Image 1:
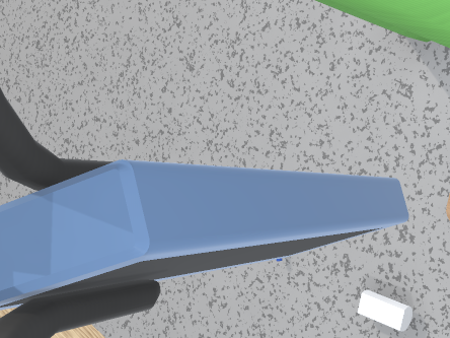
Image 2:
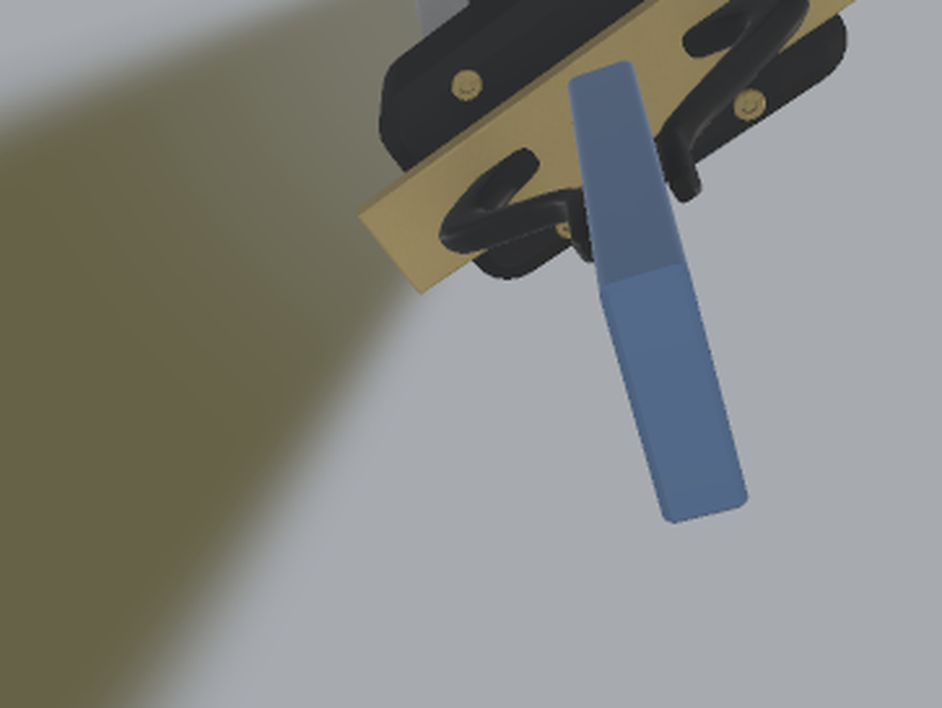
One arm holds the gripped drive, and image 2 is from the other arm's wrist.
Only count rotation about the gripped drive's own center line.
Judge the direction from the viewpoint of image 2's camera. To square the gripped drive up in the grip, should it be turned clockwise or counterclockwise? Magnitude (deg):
18° counterclockwise
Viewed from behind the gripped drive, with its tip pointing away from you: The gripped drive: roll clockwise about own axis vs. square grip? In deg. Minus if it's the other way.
-18
